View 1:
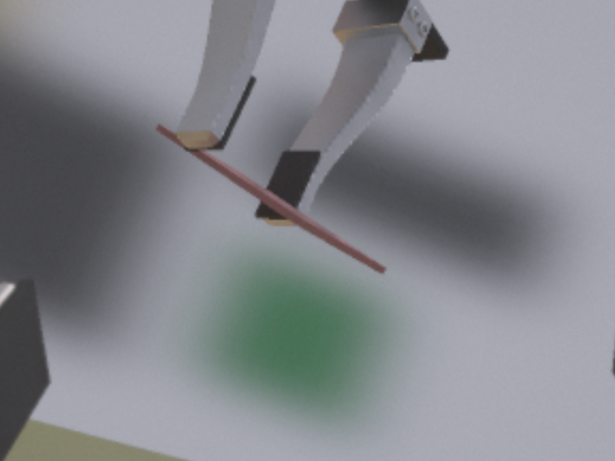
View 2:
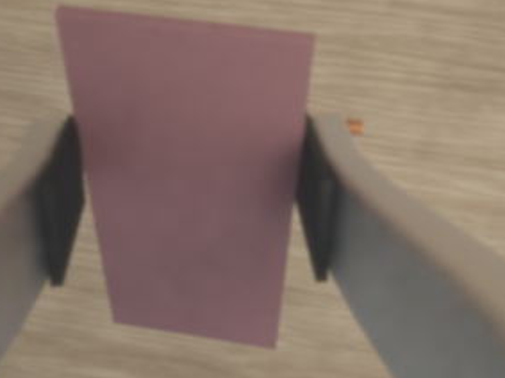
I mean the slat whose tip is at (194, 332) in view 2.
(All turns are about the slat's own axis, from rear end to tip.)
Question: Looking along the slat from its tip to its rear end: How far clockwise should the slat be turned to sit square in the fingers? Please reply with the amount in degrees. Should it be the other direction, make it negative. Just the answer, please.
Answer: 12
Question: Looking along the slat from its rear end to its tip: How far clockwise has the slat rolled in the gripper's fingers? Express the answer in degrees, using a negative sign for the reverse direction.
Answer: 12
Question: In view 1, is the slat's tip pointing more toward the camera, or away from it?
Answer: toward
